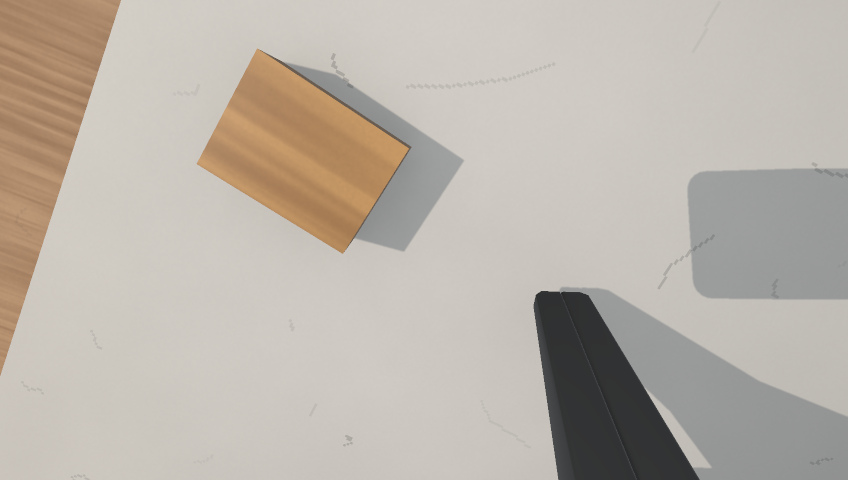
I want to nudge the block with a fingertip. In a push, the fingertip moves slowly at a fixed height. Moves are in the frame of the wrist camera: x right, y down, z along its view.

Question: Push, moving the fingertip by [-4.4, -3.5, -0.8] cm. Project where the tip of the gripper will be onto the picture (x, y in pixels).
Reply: [358, 132]

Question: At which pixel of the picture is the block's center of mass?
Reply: [311, 154]

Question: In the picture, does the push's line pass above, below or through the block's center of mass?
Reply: Above it

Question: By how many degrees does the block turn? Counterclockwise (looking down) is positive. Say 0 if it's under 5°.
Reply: 23
